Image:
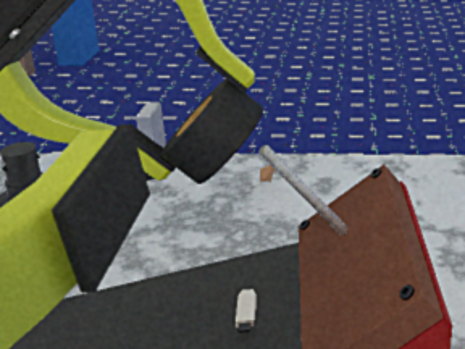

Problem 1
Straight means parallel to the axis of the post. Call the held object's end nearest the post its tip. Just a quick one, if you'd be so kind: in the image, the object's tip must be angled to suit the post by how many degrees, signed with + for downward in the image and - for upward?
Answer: +6°
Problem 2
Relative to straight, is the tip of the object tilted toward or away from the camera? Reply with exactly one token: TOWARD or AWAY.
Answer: TOWARD
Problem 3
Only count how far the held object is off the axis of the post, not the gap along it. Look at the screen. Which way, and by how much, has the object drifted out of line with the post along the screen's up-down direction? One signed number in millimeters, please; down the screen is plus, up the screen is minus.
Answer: +8.8 mm
